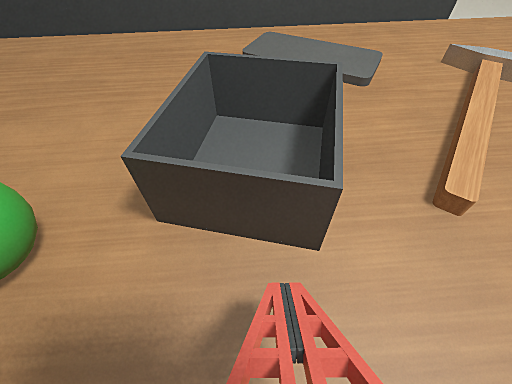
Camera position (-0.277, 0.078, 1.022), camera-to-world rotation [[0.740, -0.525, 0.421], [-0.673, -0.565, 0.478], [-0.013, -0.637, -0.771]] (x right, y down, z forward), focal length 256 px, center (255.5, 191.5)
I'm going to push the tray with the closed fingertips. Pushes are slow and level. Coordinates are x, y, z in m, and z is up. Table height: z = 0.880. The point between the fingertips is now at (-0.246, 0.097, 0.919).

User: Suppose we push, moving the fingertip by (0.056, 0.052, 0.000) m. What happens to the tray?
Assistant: It slides, and turns counterclockwise by about 10° (seen from above).

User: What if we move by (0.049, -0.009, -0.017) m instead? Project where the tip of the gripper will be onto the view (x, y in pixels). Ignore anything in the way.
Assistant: (361, 247)

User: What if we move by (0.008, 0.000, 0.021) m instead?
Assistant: (304, 251)

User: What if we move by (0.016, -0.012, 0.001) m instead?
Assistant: (335, 282)

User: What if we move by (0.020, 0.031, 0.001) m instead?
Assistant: (267, 212)

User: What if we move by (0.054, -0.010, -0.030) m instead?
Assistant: (360, 254)

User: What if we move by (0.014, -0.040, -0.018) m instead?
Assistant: (378, 355)
